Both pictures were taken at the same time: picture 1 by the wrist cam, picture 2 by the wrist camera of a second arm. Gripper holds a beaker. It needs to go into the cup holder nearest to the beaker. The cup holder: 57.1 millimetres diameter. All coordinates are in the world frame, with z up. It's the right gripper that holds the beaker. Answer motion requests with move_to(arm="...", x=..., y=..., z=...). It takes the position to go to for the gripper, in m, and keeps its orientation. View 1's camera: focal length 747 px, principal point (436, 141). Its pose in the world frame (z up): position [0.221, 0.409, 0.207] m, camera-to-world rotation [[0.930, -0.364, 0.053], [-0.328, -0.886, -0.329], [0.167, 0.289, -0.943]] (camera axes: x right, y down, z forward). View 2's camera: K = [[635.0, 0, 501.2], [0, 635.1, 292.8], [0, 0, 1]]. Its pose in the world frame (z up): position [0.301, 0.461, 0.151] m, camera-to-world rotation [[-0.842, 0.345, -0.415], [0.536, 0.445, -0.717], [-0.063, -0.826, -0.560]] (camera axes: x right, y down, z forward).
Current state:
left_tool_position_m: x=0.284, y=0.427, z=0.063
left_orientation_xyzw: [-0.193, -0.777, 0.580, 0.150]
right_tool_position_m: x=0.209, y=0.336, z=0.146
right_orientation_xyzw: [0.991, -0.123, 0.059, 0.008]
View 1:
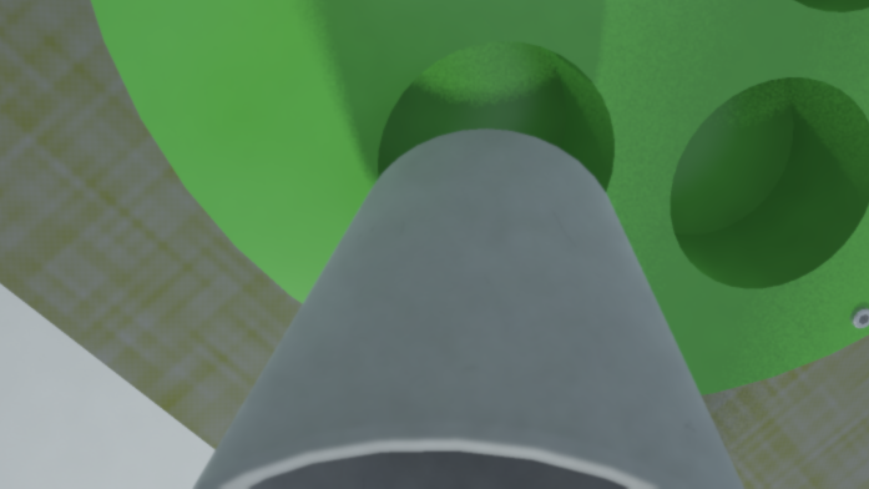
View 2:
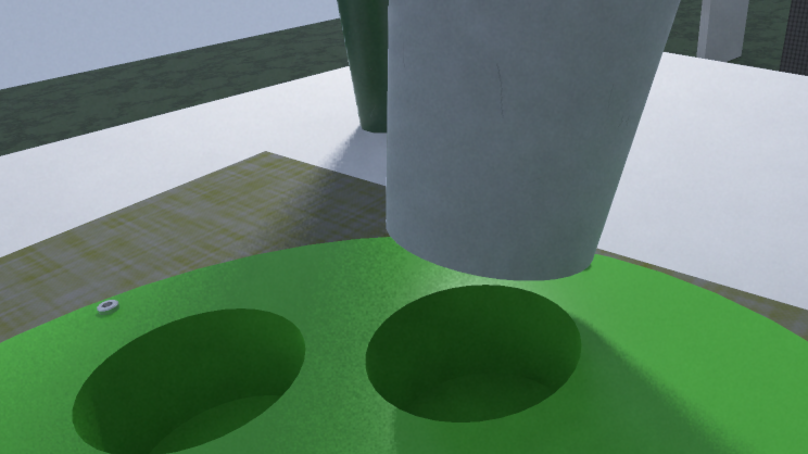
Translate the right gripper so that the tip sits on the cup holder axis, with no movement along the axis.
move_to(arm="right", x=0.221, y=0.342, z=0.146)
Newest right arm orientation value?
[0.991, -0.123, 0.059, 0.008]
